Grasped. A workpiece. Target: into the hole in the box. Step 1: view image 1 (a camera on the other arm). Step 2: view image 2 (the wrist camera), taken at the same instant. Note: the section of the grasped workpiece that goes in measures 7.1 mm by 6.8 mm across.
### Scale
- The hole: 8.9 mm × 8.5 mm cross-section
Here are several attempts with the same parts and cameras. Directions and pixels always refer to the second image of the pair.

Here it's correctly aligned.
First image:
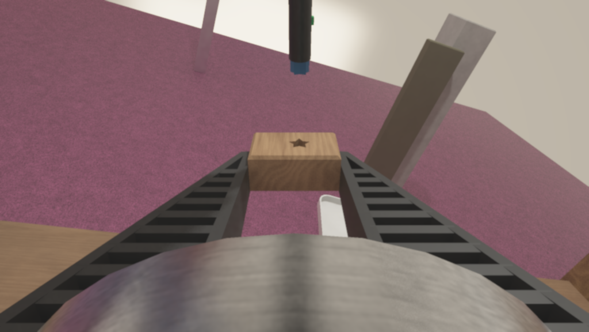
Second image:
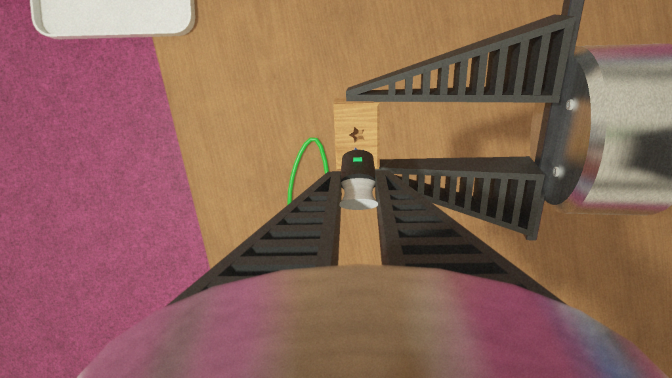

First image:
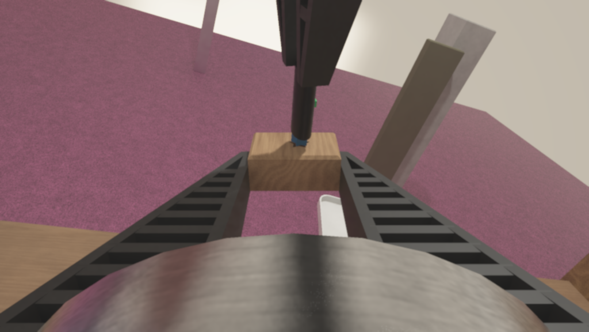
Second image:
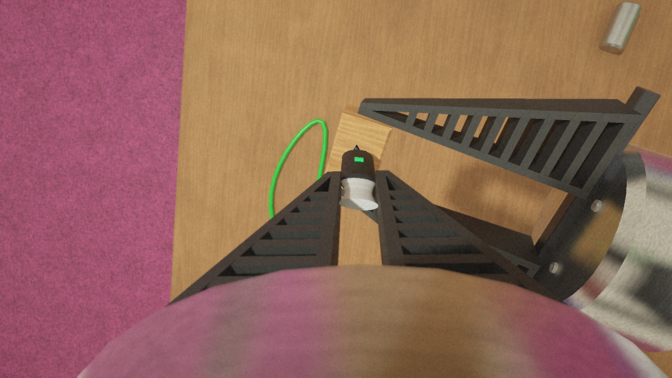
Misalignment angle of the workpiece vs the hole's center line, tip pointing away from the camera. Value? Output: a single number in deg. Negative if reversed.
3.9
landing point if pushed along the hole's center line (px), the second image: (357, 153)

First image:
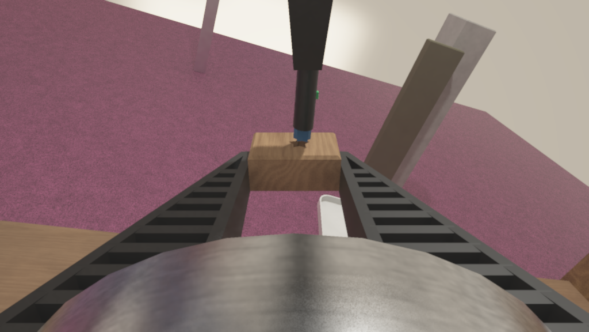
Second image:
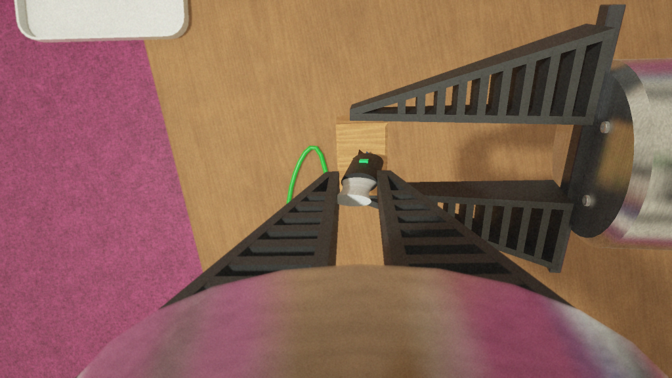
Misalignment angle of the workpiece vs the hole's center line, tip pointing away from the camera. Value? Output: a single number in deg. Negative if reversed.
4.8
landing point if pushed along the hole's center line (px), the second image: (369, 155)
